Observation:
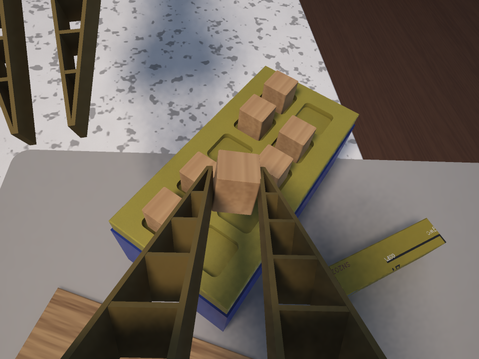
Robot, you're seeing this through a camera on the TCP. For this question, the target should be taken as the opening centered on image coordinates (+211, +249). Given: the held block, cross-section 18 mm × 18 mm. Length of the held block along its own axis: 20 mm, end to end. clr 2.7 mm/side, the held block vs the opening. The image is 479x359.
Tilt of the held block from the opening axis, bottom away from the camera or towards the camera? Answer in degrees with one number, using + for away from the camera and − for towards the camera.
-14
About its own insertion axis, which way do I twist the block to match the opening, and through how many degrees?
Clockwise, through 33 degrees.
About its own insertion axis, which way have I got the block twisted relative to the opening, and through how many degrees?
Counterclockwise, through 33 degrees.
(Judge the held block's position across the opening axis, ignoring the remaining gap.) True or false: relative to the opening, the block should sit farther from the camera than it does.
False
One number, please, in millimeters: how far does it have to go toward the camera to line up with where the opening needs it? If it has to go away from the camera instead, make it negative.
+10.6 mm
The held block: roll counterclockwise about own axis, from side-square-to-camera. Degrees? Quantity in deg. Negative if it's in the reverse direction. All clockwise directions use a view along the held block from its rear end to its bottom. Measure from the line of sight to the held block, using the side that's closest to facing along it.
+9
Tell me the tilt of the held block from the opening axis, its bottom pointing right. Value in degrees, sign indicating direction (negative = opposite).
-4
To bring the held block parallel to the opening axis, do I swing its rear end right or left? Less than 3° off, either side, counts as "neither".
Left
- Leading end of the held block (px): [232, 198]
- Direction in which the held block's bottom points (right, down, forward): [-0.16, 0.70, 0.70]
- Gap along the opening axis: 41.1 mm
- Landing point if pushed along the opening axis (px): [227, 232]
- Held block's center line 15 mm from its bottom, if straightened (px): [234, 181]
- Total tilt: 14°
